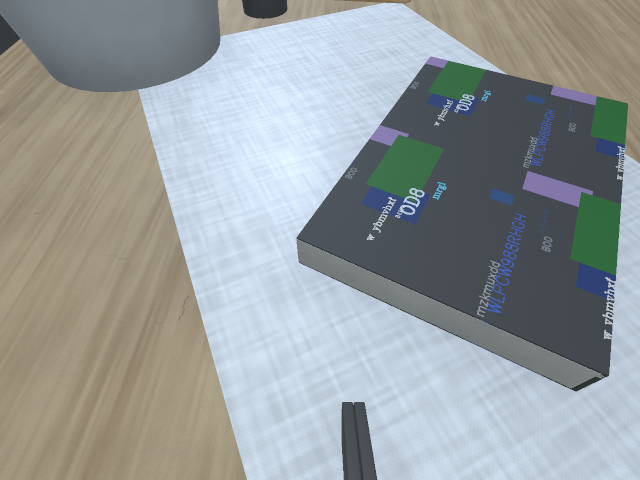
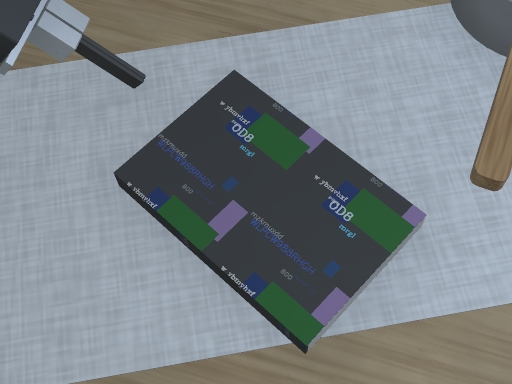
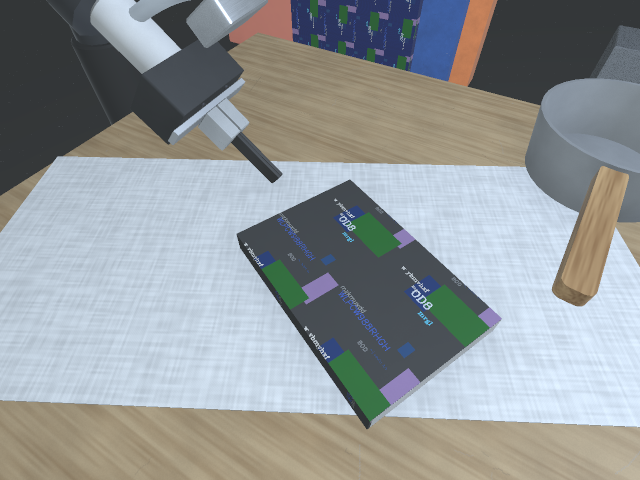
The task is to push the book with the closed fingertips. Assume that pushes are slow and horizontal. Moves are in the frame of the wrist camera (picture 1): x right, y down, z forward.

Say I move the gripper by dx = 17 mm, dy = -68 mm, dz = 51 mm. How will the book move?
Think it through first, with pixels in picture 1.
The push goes from (352, 419) to (378, 227).
In picture 1, it goes mostly up.
The center of mass is at (481, 174).
The push's line passes left of the center of mass.
Pushing up, left of the center of mass, turns it clockwise.
Answer: It slides, and turns clockwise by about 10° (seen from above).
